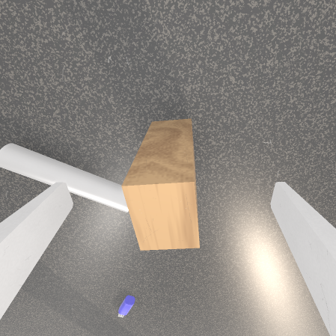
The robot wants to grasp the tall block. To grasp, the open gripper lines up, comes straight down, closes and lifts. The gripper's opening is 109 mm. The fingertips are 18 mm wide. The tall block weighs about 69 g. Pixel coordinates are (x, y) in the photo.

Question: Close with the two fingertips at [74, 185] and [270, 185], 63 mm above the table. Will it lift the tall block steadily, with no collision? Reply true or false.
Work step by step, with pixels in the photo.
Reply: Way in: clear.
The fingers overlap it by 18 mm from their tips.
Width at the pads: 32 mm
Once gripped, the pads press on it head-on.
Weight: about 69 g
Center of mass: [170, 171], 7 mm horizontally from the middle of where it's gripped
The pads can hold that.
Answer: true
